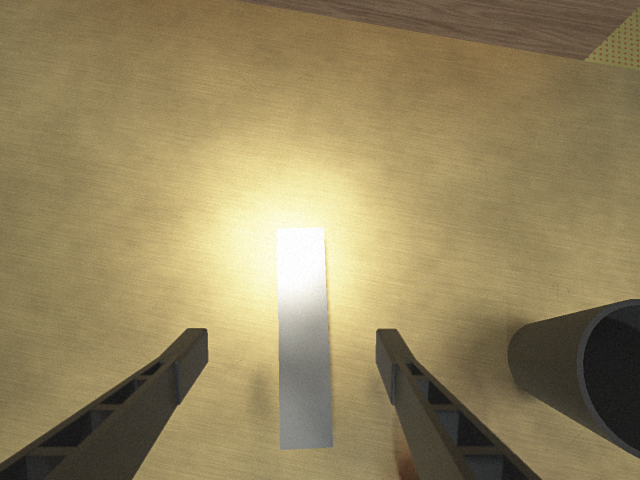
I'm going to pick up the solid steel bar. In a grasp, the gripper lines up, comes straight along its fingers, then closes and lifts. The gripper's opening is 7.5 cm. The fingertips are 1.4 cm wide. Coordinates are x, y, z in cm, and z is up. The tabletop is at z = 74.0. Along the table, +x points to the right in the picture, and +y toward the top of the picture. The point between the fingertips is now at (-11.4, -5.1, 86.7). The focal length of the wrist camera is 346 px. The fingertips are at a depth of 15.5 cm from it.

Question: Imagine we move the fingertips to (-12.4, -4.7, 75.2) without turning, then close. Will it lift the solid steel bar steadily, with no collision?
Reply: Yes.
